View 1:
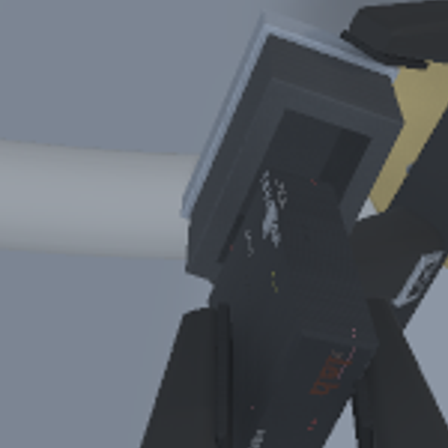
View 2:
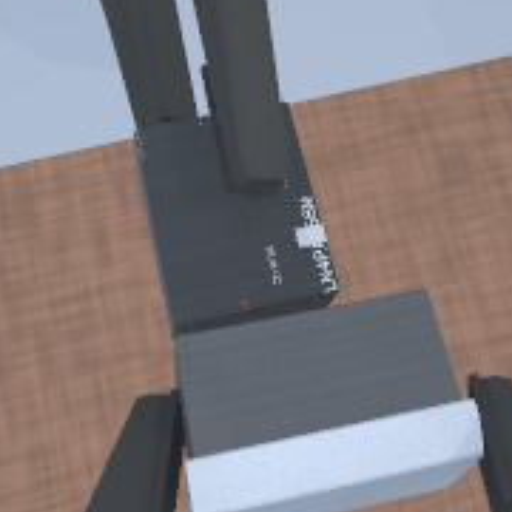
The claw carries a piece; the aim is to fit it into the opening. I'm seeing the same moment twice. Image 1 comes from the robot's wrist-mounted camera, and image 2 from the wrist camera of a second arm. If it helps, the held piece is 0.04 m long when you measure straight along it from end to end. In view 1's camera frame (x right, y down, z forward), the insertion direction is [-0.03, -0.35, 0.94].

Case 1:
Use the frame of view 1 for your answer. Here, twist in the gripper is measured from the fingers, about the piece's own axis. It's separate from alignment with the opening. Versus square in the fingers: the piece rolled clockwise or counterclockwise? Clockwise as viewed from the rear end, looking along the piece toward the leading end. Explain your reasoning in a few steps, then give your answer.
Across its leading end, its midline runs from (239, 233) to (296, 246)
Square in the fingers, that would run from (237, 244) to (298, 236)
So it's rolled about 25° clockwise
So: Clockwise
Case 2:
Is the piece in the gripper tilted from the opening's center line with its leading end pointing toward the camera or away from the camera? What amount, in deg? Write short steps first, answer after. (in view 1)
If it were straight, the piece would be seen about 35° from end-on
It's seen about 40° from end-on
Its rear end leans 40 - 35 = 5° away from the camera, so its leading end points toward the camera
So: 5° toward
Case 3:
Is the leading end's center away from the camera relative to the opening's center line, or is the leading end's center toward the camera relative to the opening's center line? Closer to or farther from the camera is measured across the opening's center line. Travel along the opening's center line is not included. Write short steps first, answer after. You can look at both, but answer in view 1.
View 1: leading end at (268, 240), opening at (292, 201)
View 2: leading end at (255, 318), opening at (296, 335)
Let g be the gap along the axis, d the offset away from view 1's camera, and s the offset to the right in view 1
s ≈ -4.9 mm
In view 1 it looks 6.6 mm out along the axis: 0.55 g + 0.84 d + 0.02 s = 6.6
In view 2 it looks 4.6 mm out along the axis: 0.96 g + 0.16 d + 0.23 s = 4.6
Solving: g = 5.2 mm, d = 4.6 mm
So: Away
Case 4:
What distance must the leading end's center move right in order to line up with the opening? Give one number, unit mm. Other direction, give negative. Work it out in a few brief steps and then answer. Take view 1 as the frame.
Leading end at (268, 240), opening at (292, 201)
Gap along the axis ≈ 5.2 mm
Pushed straight in, it lands at (267, 224)
Its miss has a component of 26.3 px left
Scale that way ≈ 5.33 px/mm
Offset = 26.3 / 5.33 = 4.9 mm
So: +4.9
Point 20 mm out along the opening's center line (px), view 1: (298, 267)
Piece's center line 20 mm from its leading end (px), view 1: (282, 319)
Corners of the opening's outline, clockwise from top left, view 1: (285, 107), (372, 137), (298, 288), (216, 262)
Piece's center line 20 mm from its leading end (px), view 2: (231, 217)
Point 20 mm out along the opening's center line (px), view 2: (272, 234)
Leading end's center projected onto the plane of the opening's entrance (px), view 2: (261, 346)
